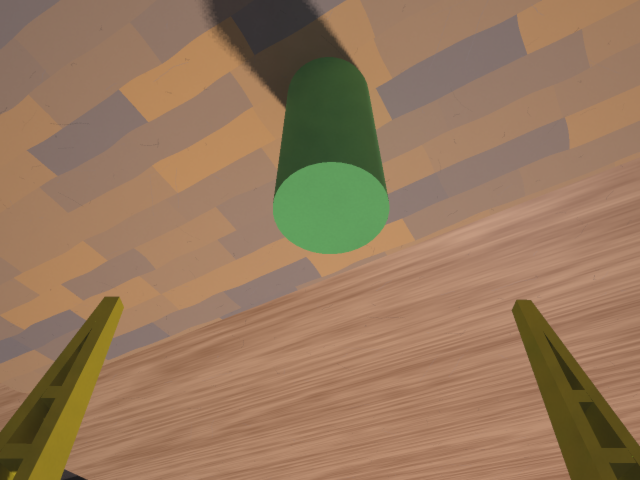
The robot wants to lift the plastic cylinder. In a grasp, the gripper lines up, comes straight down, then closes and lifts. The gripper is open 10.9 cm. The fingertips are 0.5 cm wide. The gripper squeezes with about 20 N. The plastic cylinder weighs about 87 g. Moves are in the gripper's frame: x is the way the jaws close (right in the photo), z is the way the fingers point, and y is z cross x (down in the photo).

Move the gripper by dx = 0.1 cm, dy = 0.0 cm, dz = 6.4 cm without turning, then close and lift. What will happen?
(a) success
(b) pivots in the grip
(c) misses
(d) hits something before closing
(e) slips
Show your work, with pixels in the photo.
Open fingertips: (179, 173) and (463, 175)
Their height above the table: 5.6 cm
Way in: clear.
The fingers overlap it by 3.0 cm from their tips.
Width at the pads: 3.8 cm
Once gripped, the pads press on it about 5° from head-on.
Weight: about 87 g
Center of mass: (329, 144), 0.5 cm horizontally from the middle of where it's gripped
The pads can hold that.
Answer: a
